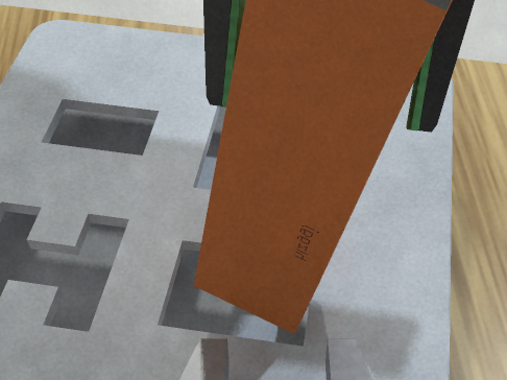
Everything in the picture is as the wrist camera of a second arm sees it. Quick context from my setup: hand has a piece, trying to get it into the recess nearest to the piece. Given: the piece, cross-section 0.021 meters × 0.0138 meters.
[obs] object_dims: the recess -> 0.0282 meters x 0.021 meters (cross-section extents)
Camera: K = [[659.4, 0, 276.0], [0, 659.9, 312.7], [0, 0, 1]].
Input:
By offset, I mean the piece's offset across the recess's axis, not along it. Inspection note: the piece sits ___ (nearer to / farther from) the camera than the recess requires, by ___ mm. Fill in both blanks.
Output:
Nearer to, 1 mm
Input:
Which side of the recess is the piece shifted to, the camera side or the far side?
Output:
The camera side, 1 mm.
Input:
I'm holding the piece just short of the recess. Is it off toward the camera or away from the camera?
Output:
It's off toward the camera.
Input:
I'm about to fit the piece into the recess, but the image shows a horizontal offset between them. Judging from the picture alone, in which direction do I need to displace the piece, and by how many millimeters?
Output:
Left, 4 mm.
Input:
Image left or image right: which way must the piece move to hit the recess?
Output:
Image left
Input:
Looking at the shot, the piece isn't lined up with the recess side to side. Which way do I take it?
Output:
Left
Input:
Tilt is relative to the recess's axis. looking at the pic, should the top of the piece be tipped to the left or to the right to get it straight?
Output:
left
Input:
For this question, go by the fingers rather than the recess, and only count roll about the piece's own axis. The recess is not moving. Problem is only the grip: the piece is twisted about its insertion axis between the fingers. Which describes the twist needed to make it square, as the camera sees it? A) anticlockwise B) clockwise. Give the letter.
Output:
A
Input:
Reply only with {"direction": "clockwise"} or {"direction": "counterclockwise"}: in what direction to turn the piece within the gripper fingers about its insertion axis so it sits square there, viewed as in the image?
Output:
{"direction": "counterclockwise"}
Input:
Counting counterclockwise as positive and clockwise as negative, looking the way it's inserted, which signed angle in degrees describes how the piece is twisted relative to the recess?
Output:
-14°
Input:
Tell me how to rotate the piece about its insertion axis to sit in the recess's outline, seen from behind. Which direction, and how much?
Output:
Counterclockwise, 14 degrees
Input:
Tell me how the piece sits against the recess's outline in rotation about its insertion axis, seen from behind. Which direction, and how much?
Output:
Clockwise, 14 degrees
